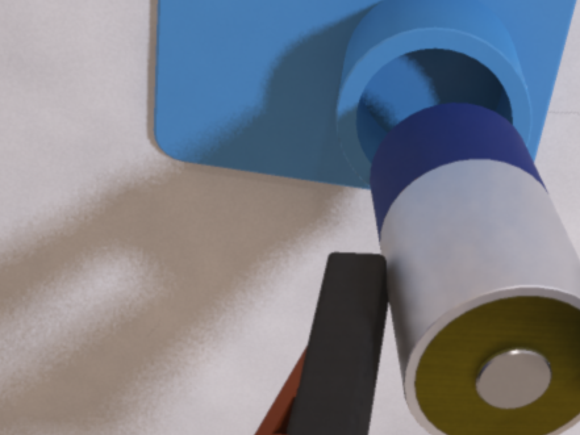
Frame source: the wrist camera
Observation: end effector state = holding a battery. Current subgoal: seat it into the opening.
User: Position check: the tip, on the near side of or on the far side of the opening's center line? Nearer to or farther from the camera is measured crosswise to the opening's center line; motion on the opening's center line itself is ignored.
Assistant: far side

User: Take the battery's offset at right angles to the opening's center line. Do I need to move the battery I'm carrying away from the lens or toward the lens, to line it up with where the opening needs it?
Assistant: I need to move it toward the lens.

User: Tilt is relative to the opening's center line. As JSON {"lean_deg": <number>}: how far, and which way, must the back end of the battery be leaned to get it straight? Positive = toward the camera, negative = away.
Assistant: {"lean_deg": 3.6}

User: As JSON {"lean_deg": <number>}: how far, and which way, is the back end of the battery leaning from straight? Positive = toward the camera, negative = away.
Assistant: {"lean_deg": -3.6}

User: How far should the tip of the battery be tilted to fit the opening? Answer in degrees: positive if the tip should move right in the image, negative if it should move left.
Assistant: +6.3°

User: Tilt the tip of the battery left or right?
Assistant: Right
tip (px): (450, 176)
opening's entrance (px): (434, 124)
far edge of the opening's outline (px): (440, 193)
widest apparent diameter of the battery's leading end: 161 px
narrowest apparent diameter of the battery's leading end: 139 px
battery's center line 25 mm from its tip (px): (471, 243)
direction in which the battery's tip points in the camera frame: [-0.19, -0.56, 0.81]
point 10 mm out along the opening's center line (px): (436, 143)
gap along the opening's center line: 16.2 mm
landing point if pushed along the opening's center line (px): (447, 143)
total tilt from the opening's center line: 7.2°
